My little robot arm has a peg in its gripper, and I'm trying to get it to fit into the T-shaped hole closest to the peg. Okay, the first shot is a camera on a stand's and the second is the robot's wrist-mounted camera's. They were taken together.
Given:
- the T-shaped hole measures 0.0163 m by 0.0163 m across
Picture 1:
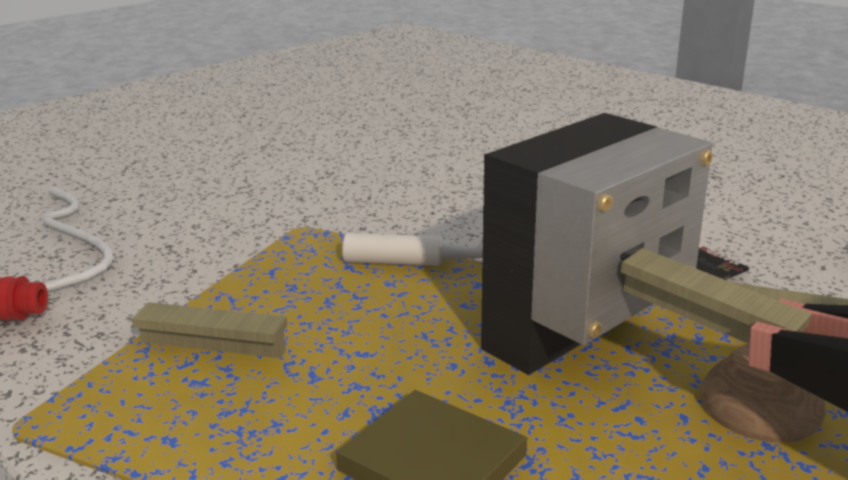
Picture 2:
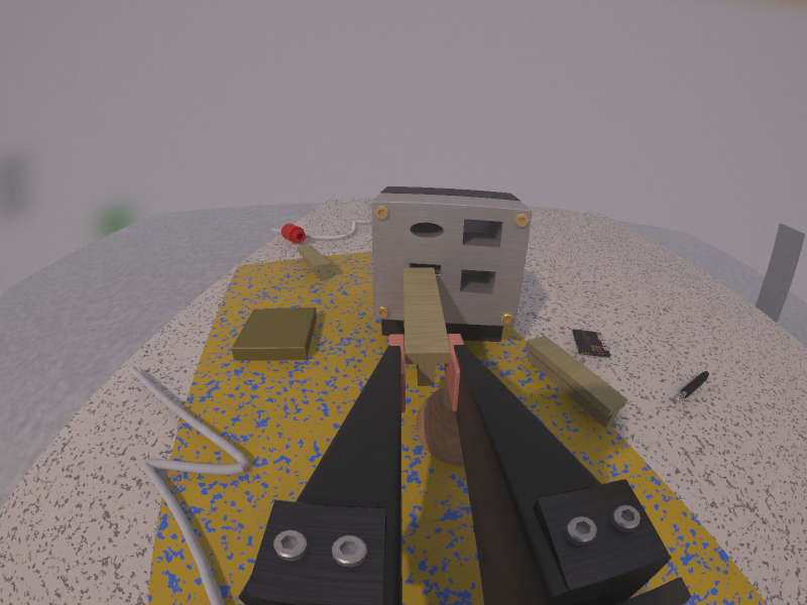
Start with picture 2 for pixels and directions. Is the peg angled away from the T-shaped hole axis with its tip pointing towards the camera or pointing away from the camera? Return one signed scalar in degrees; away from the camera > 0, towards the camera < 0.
-3

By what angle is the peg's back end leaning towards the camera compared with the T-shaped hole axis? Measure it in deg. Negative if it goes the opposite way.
-3

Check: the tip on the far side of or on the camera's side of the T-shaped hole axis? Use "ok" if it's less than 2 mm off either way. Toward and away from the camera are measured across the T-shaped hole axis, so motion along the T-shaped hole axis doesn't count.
ok

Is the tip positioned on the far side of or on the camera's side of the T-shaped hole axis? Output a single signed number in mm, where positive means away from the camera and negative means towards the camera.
1.0

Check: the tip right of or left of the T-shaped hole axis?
Left

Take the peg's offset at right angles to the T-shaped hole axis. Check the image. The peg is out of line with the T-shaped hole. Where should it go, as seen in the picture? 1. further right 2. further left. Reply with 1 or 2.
1

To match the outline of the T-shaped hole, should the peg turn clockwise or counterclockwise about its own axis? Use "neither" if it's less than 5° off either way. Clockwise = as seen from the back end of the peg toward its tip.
neither

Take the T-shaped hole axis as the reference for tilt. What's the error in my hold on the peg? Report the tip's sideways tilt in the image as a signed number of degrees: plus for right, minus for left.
-6°

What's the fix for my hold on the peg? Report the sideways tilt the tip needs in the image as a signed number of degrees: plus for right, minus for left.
6°
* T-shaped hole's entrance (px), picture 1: x=631, y=265
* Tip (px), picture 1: x=629, y=271
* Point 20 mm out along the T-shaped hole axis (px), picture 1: x=672, y=282
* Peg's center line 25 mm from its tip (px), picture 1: x=685, y=294
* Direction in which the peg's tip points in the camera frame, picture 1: [-0.75, -0.34, 0.57]
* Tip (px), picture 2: x=418, y=281
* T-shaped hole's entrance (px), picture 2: x=424, y=278
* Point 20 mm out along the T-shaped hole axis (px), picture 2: x=423, y=294
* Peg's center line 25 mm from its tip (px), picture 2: x=420, y=305
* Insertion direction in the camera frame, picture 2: [0.10, -0.44, 0.89]
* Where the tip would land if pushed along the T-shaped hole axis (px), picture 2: x=418, y=279
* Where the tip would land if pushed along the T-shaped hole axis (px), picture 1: x=626, y=270
